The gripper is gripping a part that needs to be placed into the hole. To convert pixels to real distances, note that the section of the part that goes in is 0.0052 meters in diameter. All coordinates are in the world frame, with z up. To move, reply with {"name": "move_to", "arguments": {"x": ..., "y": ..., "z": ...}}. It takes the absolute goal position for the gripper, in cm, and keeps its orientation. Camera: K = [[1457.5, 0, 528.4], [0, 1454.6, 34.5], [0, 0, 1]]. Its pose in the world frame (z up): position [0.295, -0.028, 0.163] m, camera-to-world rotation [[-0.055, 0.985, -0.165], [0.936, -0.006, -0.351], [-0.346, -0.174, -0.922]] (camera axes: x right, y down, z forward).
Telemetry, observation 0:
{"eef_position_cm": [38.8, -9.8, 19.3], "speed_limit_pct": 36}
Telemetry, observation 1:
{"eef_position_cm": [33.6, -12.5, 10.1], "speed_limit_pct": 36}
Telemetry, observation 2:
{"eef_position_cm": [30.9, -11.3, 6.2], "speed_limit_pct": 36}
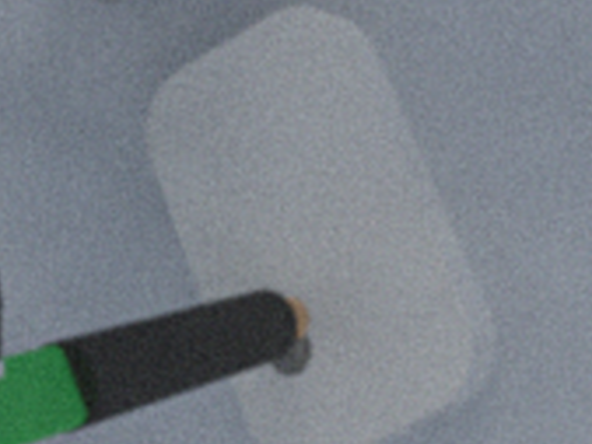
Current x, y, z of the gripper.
[30.9, -11.3, 6.2]
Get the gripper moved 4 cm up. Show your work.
Now at [30.9, -11.3, 6.2]
Move by [0.0, 0.0, 4.0]
x: 30.9 + 0.0 = 30.9
y: -11.3 + 0.0 = -11.3
z: 6.2 + 4.0 = 10.2
Answer: {"name": "move_to", "arguments": {"x": 30.9, "y": -11.3, "z": 10.2}}
